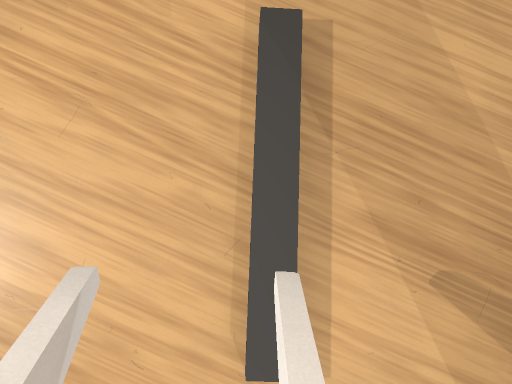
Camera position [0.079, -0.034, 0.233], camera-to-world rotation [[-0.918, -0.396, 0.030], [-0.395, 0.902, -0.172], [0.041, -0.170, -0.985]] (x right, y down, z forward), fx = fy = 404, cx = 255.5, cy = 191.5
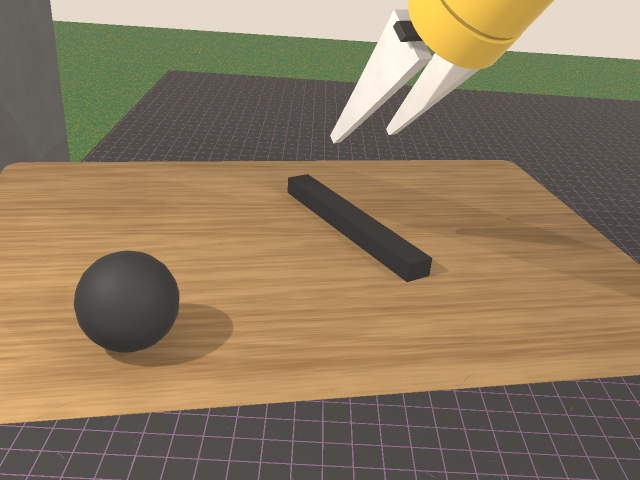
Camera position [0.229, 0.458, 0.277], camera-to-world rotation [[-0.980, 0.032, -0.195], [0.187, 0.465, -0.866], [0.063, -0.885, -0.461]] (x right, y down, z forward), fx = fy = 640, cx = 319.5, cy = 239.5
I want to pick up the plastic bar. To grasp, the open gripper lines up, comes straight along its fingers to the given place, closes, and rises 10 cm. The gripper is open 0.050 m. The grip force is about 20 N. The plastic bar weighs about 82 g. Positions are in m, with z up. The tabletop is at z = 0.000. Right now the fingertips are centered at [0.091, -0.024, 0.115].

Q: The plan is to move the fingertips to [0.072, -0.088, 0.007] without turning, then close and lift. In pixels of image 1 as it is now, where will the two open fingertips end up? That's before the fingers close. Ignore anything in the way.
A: [244, 176] and [331, 179]

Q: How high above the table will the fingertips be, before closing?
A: 0.007 m

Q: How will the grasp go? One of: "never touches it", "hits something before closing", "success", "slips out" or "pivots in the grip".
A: success
